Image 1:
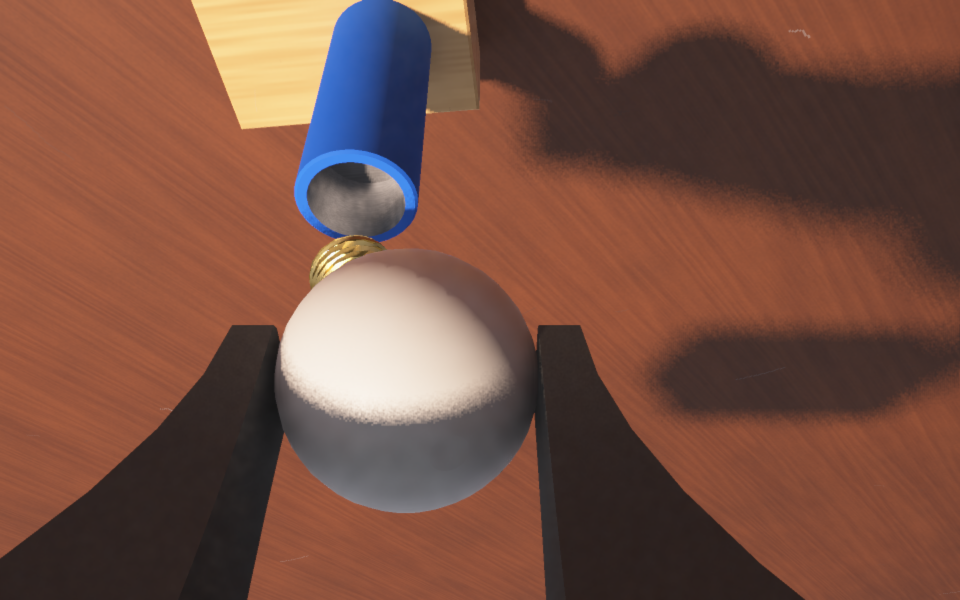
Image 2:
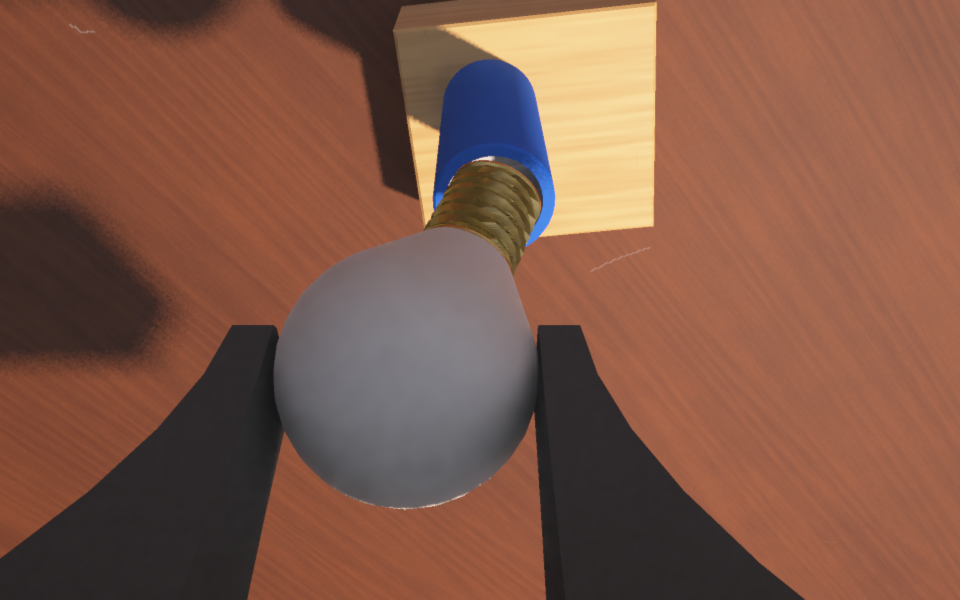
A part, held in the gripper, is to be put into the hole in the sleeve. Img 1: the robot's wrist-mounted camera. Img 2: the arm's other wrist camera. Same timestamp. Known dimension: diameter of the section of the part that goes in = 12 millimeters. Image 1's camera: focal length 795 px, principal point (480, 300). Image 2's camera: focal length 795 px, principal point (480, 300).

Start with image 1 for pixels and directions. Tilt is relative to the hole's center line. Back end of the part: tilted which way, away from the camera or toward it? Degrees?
Toward the camera, 25°

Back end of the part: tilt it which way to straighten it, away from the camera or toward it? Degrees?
Away from the camera, 25°

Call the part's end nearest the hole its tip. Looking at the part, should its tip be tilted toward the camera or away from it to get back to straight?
toward

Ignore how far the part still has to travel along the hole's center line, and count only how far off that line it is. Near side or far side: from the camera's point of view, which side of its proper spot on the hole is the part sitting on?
Far side

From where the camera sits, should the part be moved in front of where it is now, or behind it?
in front

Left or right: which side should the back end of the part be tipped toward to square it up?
Left

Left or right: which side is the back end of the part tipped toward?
Right

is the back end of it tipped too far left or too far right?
right

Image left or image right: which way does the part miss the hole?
Image right

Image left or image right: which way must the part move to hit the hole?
Image left

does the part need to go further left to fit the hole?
yes
